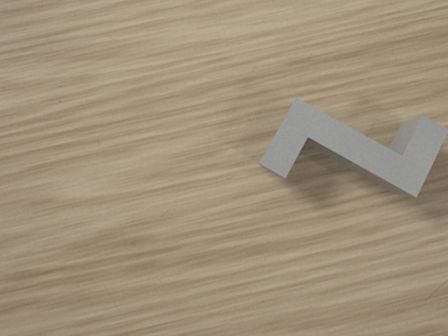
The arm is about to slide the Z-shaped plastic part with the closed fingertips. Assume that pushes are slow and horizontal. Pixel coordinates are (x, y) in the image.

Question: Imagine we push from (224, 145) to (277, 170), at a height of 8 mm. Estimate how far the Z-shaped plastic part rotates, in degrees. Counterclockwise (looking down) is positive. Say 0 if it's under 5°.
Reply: 9

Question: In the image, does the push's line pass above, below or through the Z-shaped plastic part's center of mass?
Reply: Below it

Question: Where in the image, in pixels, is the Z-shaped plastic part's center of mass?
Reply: (348, 148)
